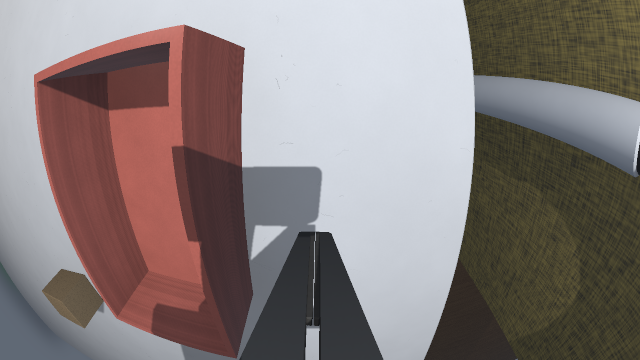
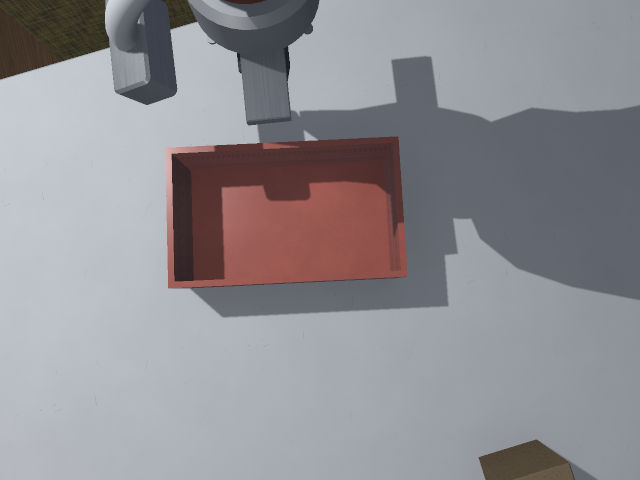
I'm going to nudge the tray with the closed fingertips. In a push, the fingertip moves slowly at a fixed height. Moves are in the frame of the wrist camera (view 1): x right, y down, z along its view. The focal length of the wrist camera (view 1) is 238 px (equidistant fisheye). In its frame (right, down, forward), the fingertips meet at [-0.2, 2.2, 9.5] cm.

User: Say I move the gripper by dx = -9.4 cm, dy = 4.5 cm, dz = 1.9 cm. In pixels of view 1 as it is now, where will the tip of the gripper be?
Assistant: [163, 289]

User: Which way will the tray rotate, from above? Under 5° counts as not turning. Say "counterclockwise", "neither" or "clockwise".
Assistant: clockwise
